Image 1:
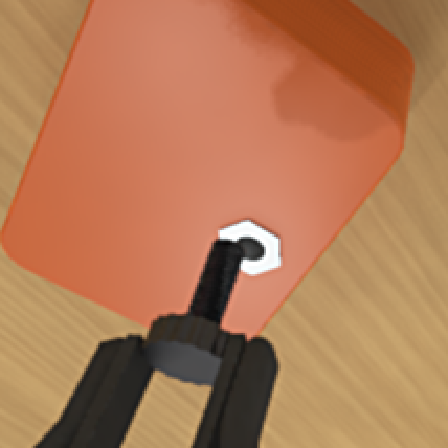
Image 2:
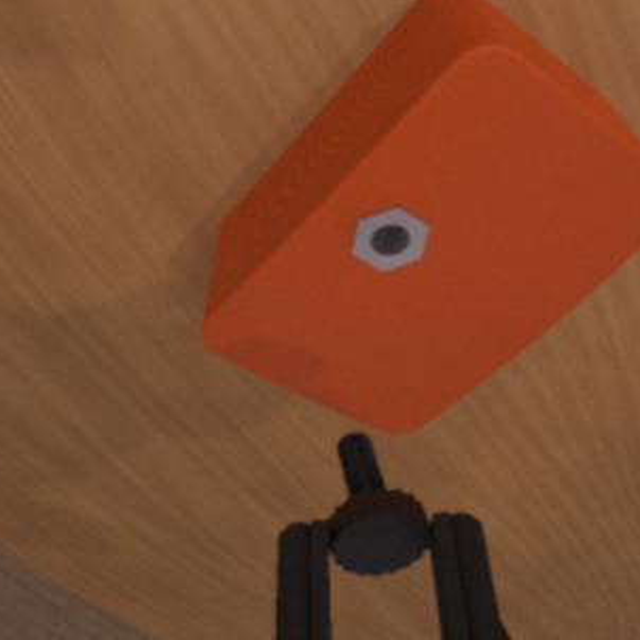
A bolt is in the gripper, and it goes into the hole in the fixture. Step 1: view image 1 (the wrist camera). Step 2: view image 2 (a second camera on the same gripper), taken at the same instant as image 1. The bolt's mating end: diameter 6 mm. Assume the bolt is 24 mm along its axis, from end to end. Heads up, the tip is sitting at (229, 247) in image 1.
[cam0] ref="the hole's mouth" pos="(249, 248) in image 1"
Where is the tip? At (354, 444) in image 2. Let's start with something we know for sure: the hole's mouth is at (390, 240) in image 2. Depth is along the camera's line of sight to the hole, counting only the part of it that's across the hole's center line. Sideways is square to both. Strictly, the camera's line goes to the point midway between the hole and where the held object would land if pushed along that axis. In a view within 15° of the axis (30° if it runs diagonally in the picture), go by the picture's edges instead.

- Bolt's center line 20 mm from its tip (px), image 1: (195, 341)
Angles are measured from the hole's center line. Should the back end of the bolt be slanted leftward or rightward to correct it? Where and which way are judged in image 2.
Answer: It should be slanted leftward.
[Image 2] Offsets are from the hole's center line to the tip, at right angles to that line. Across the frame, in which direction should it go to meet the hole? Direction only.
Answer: right
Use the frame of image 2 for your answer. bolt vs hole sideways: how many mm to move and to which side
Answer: 9.9 mm, right
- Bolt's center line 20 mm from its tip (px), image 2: (376, 525)
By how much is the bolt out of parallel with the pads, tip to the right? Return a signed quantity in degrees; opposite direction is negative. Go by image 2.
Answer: -7
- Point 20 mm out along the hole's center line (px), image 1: (228, 305)
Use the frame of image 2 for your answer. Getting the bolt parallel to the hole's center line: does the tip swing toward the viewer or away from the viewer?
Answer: Toward
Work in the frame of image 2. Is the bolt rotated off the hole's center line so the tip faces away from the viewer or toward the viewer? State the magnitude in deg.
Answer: Away, 14 degrees
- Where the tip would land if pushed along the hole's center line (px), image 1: (263, 163)
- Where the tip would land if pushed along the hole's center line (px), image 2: (346, 324)
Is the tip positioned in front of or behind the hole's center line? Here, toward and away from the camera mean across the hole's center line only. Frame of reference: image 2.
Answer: Behind
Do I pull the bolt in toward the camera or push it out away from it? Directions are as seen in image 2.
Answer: Pull it in toward the camera, 20.4 mm.
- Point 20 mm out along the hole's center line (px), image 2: (402, 316)
